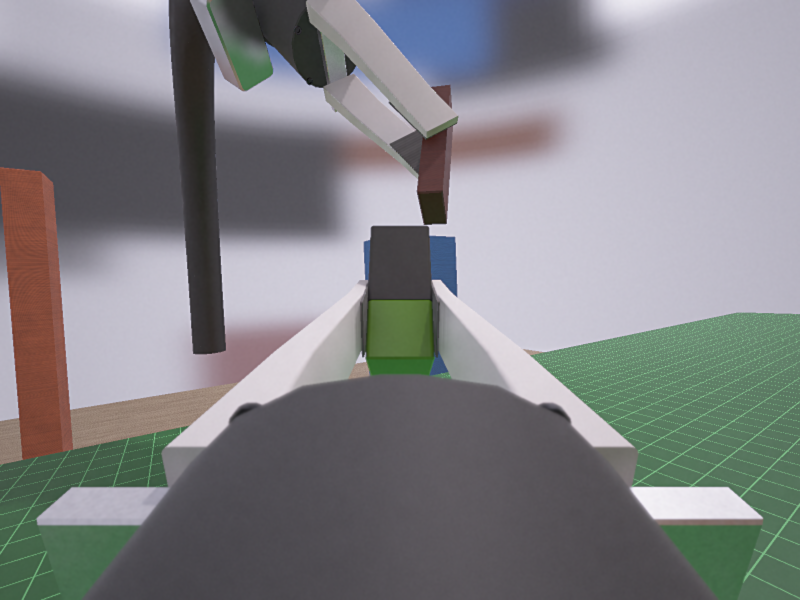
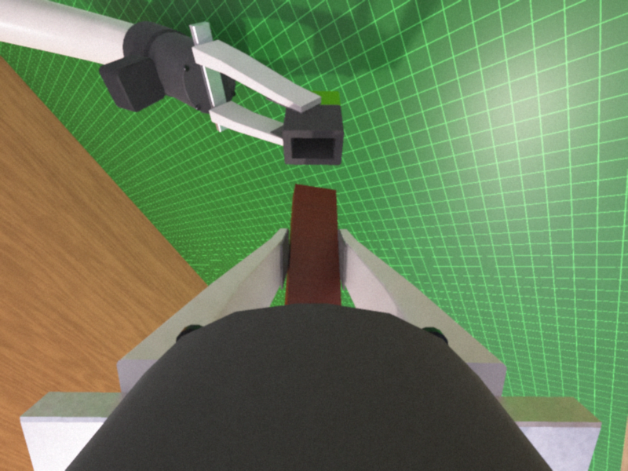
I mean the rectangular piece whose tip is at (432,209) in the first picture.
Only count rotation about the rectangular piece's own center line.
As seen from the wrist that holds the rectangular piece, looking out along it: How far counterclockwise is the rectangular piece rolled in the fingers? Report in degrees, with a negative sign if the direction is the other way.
-11.0
